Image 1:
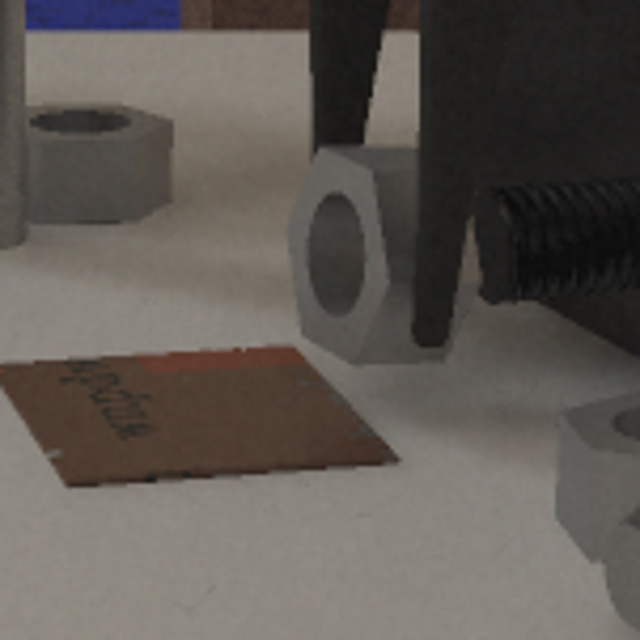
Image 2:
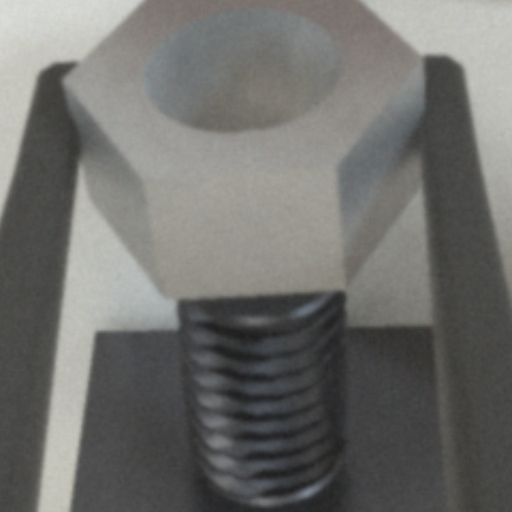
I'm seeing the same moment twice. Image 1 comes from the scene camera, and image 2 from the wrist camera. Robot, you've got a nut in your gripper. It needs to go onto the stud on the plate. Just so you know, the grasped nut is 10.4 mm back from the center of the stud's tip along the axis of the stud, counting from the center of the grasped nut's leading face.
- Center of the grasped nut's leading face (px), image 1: [428, 253]
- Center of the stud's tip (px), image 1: [485, 247]
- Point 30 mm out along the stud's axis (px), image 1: [318, 264]
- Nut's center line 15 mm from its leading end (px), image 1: [347, 254]
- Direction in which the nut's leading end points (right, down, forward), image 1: [0.88, -0.02, 0.47]
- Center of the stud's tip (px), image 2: [259, 263]
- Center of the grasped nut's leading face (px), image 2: [257, 190]
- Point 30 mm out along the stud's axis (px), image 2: [248, 38]
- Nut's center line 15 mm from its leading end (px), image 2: [244, 83]
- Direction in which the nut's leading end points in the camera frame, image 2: [0.07, 0.74, 0.67]
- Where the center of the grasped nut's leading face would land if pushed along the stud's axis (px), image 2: [261, 263]
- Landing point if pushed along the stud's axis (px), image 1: [485, 247]
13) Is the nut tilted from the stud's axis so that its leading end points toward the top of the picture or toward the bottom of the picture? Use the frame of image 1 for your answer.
Down
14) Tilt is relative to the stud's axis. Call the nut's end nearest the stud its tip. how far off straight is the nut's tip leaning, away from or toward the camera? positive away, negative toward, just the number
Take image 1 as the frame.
+4°
